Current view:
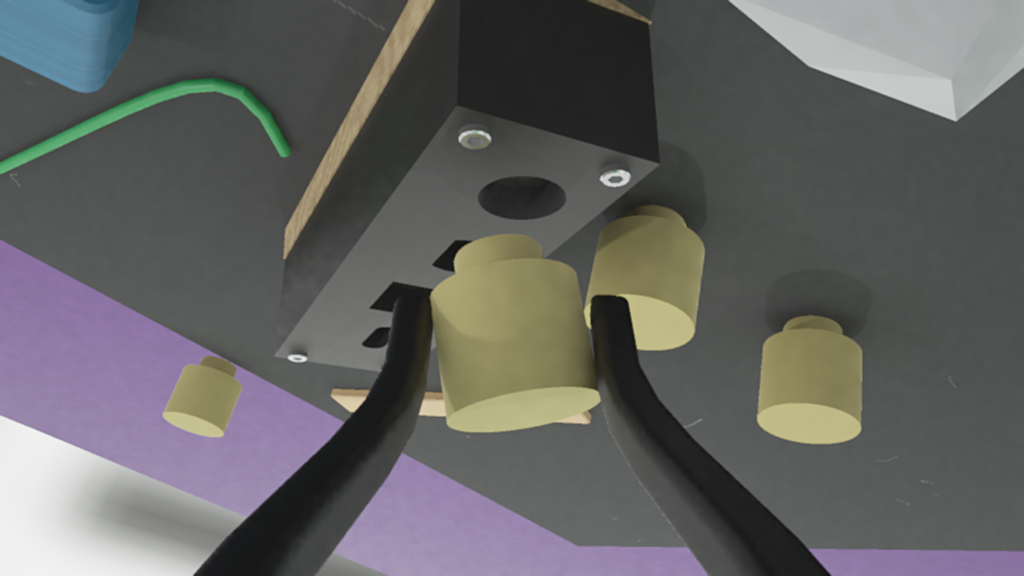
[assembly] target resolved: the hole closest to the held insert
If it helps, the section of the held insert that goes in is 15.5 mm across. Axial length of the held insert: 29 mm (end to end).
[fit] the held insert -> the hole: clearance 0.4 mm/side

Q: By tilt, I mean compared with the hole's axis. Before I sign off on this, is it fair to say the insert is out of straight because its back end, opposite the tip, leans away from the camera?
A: Yes

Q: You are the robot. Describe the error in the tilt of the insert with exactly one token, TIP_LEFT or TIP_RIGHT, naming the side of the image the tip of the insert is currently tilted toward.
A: TIP_LEFT

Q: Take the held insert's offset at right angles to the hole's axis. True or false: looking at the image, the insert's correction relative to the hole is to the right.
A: True

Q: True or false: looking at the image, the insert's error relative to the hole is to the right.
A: False

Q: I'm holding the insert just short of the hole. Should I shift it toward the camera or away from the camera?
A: I should shift it away from the camera.
